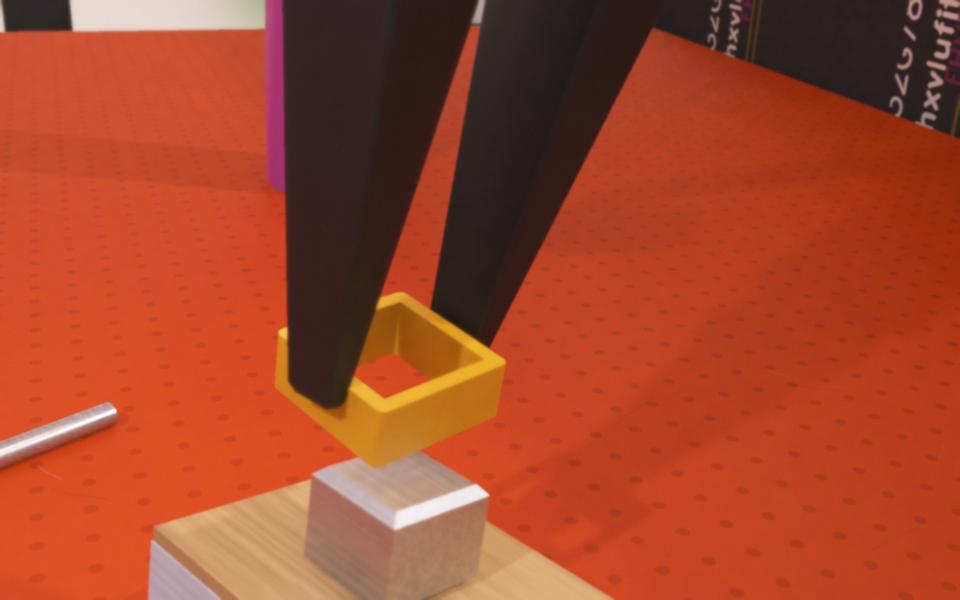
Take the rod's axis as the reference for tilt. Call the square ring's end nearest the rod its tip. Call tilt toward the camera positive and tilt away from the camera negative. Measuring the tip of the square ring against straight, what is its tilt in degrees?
-11°

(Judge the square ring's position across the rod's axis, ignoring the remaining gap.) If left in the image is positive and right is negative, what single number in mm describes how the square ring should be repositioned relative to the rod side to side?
-5 mm

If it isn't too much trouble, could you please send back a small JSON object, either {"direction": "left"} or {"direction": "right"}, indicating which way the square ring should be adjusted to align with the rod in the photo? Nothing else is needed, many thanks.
{"direction": "right"}

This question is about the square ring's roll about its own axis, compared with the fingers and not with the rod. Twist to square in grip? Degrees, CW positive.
-4°

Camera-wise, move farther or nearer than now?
Nearer
